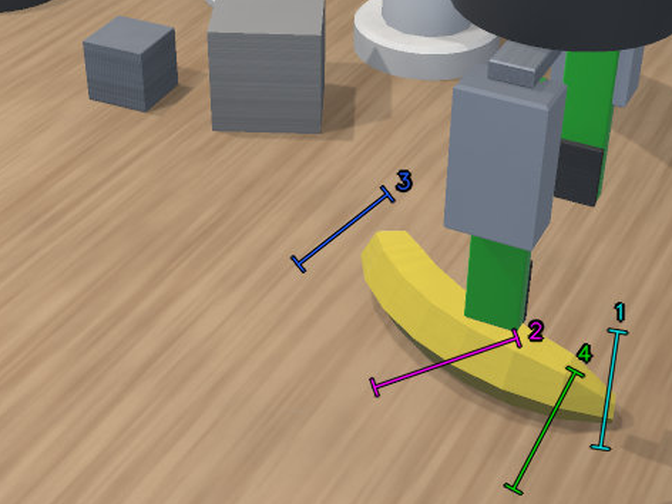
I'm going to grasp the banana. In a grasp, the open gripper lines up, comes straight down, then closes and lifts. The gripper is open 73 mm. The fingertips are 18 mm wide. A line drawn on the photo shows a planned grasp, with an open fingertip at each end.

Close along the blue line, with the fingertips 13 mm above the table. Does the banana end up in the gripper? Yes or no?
No
